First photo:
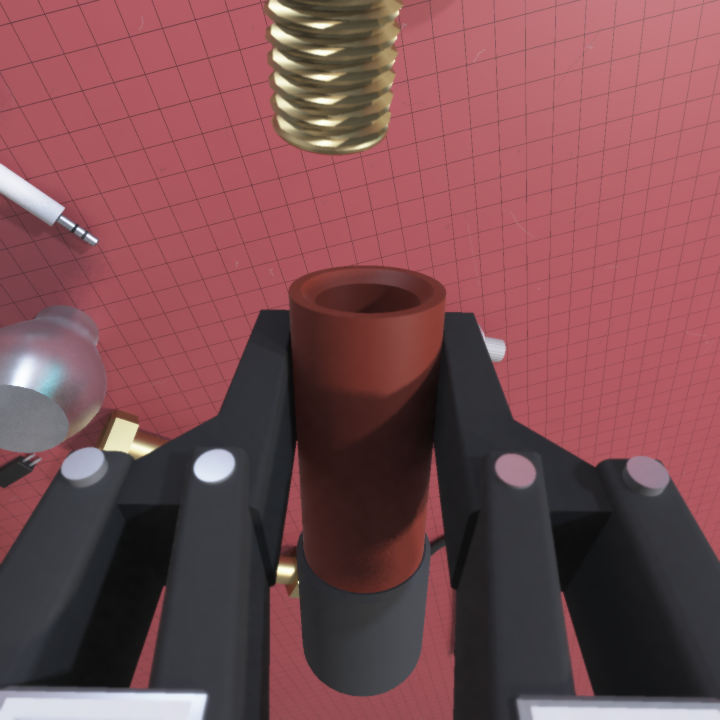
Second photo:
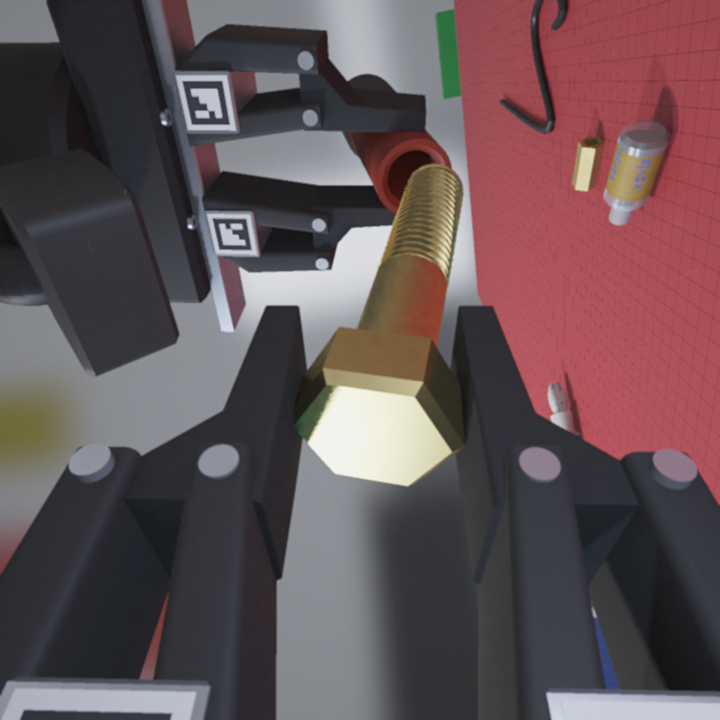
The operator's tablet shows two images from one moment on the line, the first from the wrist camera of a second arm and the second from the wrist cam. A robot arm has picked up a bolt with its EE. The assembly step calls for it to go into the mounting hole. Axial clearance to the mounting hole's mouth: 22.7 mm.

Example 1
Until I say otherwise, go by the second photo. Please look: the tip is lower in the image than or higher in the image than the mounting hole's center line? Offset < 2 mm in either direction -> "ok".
Higher

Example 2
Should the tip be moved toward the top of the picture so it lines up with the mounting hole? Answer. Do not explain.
No

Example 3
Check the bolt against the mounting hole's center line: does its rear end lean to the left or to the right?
Left

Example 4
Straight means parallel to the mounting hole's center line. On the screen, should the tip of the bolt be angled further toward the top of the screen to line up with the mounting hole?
No

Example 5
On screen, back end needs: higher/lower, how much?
Higher, 4°

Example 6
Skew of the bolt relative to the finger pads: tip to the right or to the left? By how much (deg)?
11° right
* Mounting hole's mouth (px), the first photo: [367, 288]
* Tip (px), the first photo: [331, 127]
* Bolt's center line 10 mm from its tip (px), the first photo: [332, 45]
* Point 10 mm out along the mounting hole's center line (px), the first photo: [368, 223]
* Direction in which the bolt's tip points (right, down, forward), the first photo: [-0.07, 0.64, 0.77]
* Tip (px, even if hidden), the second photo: [435, 191]
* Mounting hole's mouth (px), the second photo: [414, 179]
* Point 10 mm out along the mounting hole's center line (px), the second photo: [423, 191]
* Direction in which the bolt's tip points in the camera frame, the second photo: [0.21, -0.68, 0.70]
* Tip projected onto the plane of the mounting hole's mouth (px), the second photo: [414, 162]
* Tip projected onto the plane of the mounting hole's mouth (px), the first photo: [333, 288]

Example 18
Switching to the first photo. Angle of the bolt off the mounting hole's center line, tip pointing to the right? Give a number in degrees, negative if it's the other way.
-3

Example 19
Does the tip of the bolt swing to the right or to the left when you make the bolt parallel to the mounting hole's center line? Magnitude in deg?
3° right
